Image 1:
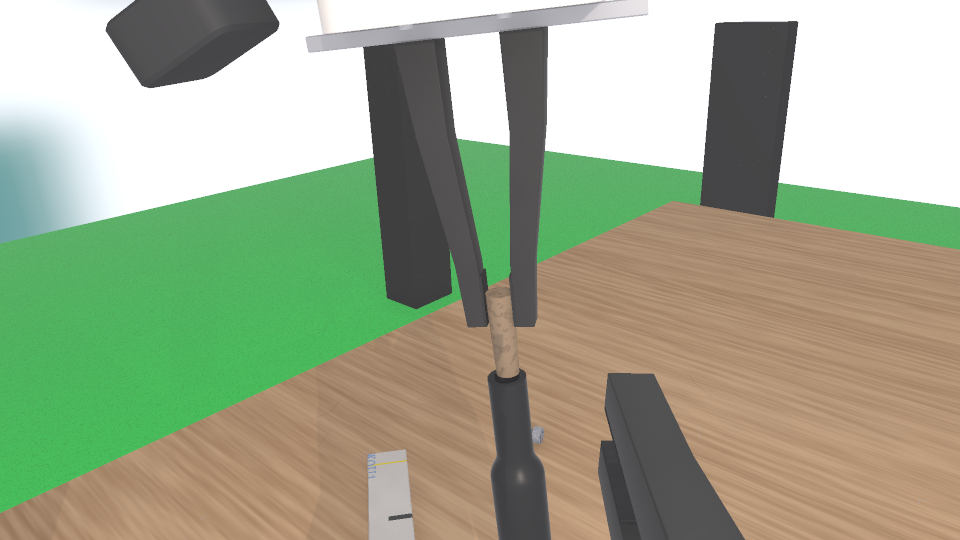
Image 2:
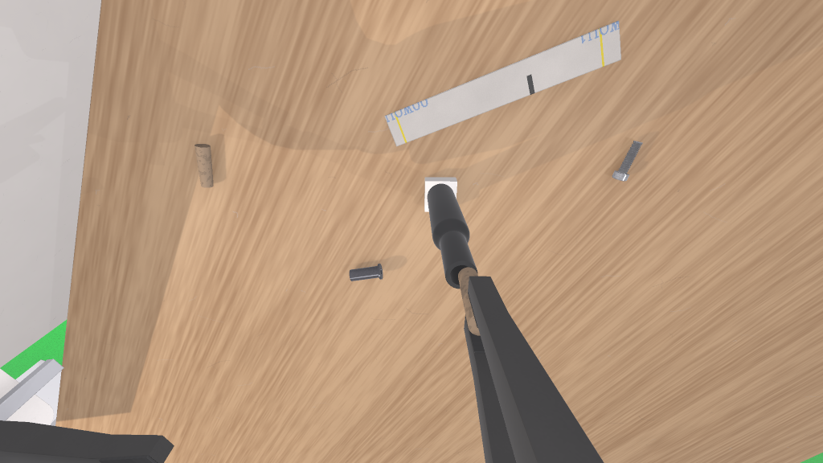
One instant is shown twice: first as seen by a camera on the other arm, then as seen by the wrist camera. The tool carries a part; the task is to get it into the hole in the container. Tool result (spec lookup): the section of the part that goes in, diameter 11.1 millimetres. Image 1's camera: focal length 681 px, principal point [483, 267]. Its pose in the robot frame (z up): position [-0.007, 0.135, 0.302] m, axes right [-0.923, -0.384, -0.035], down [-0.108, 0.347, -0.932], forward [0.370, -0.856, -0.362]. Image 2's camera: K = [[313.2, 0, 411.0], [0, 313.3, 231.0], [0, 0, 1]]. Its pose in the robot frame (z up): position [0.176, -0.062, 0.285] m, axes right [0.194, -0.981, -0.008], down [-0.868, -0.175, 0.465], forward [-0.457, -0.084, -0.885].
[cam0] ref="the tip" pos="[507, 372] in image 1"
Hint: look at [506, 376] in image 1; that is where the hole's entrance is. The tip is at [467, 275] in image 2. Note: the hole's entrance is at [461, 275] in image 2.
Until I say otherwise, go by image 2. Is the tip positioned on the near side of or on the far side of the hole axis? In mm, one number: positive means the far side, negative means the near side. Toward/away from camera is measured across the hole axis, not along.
1
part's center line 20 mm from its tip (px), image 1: [503, 330]
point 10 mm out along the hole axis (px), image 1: [504, 356]
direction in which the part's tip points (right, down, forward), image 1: [0.11, 0.93, 0.35]
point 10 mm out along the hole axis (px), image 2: [464, 285]
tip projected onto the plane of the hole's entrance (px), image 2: [467, 275]
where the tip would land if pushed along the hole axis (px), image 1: [508, 372]
